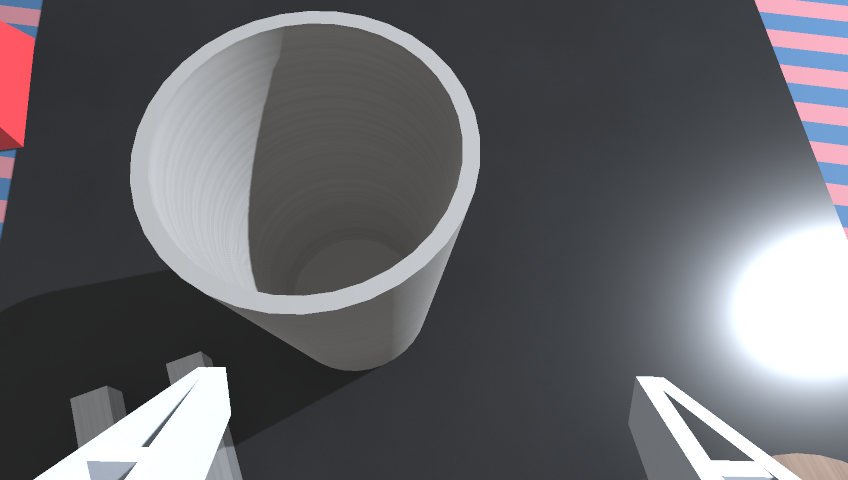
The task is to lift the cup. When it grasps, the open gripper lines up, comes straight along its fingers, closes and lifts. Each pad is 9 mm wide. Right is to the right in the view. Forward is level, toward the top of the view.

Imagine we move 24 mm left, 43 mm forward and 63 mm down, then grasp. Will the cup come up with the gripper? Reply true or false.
true

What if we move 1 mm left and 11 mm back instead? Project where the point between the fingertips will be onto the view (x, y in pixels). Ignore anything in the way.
[423, 472]

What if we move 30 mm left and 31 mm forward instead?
[255, 215]
